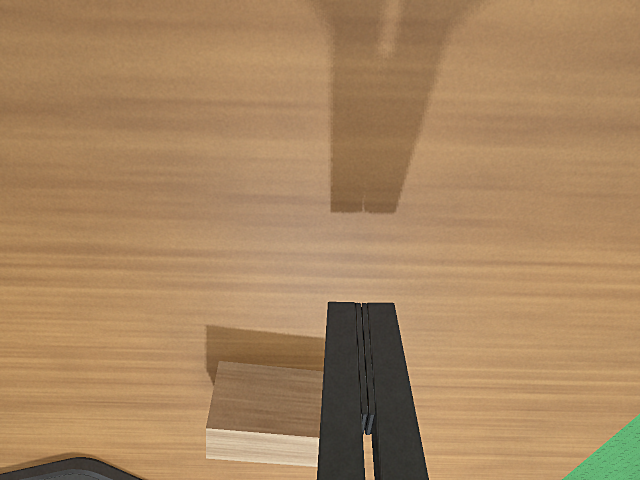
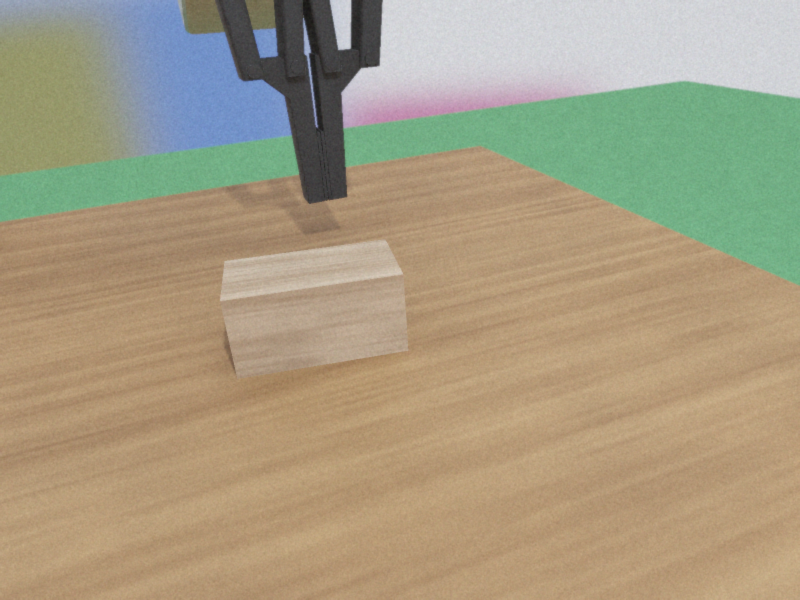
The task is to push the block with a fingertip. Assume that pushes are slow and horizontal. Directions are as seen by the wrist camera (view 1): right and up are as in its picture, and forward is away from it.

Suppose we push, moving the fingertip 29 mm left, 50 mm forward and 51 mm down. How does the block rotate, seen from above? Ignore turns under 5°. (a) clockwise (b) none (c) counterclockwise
c
